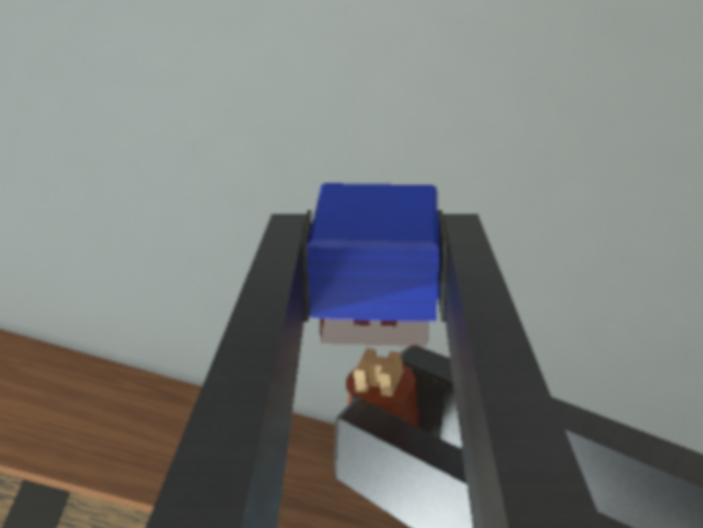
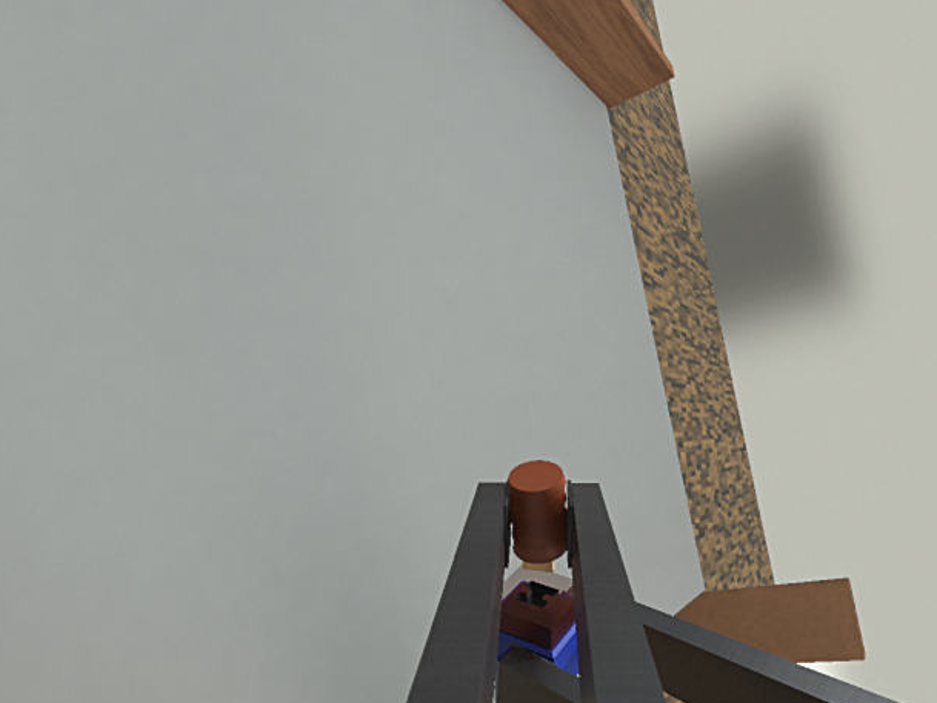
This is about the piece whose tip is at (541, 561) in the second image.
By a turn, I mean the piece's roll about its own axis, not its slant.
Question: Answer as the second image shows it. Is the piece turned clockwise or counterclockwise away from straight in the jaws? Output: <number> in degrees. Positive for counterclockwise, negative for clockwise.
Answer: -14
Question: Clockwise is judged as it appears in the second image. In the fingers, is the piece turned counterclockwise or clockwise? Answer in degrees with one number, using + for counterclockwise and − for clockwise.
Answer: -14
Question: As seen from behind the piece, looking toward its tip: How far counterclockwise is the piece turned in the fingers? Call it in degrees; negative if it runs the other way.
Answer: -14
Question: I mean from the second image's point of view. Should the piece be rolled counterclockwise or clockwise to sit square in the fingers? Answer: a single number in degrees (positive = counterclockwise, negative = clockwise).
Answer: 14
